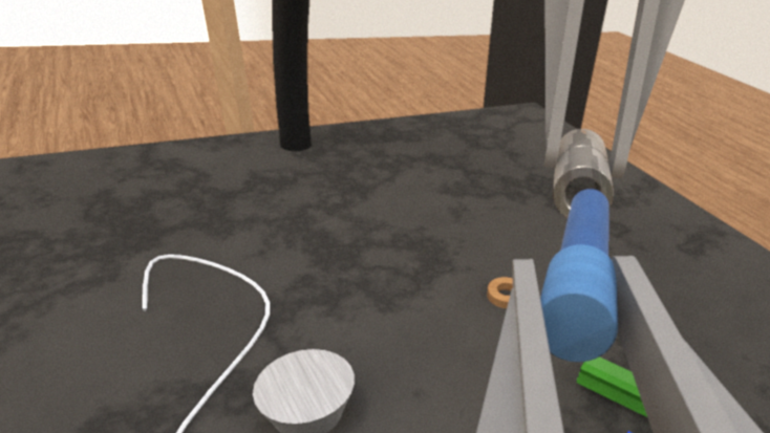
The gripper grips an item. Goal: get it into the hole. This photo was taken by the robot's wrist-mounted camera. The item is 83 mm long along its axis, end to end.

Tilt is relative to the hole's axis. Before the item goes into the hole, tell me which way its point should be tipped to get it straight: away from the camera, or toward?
Toward
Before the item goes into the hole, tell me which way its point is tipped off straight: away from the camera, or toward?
Away
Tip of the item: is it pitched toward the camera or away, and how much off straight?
Away, 5°
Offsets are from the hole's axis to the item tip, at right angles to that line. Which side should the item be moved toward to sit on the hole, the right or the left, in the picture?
left
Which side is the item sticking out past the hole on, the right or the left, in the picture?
right
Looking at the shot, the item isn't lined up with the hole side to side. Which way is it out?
Right
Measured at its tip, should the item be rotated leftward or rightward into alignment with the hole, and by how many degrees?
Leftward, 3°
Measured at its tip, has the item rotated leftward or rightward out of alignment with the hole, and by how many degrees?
Rightward, 3°
